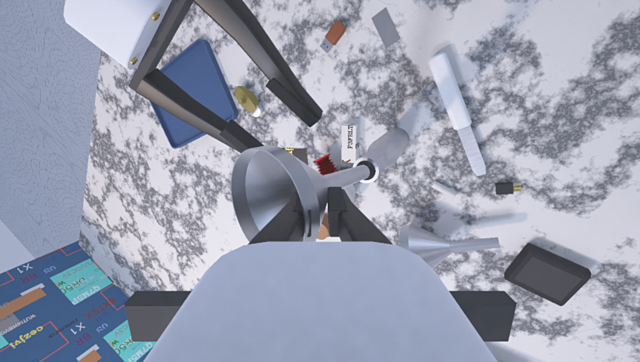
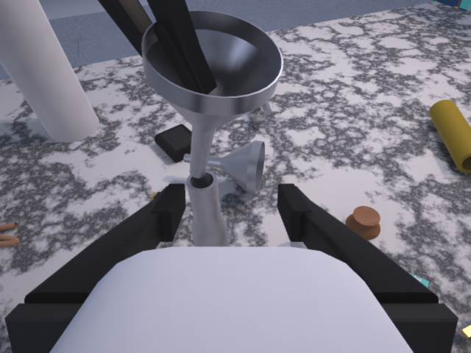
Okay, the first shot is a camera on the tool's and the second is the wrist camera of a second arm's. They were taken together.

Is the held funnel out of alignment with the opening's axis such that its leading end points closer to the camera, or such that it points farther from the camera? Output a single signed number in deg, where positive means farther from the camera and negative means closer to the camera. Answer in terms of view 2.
14
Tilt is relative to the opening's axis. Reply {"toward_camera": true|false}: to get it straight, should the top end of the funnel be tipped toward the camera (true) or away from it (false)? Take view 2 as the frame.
{"toward_camera": false}
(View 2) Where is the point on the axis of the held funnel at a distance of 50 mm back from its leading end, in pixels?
[204, 121]
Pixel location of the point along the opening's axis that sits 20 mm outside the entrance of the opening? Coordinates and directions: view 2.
[198, 158]
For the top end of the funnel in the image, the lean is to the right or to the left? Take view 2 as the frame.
right
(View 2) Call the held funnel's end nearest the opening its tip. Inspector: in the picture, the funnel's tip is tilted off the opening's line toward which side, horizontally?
Left
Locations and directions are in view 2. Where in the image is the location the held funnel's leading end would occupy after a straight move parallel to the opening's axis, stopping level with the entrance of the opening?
[199, 180]
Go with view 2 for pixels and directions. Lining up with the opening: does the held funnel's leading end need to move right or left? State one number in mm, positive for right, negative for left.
2.0
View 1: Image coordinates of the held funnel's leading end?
[363, 171]
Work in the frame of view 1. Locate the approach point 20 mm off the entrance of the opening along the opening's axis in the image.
[357, 177]
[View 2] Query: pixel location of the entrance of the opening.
[201, 180]
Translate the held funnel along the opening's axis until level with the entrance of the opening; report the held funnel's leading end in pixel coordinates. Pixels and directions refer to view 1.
[366, 168]
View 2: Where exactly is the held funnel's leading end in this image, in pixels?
[197, 171]
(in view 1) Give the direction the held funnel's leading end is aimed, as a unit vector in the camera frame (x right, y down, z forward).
[0.67, -0.23, 0.71]
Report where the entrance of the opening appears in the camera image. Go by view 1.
[365, 170]
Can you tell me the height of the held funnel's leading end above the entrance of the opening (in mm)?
8.9 mm
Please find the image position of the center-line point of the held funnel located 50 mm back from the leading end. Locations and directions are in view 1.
[321, 186]
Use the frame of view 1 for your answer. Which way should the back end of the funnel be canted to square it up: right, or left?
It should be canted right.
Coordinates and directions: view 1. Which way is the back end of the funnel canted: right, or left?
It's canted left.
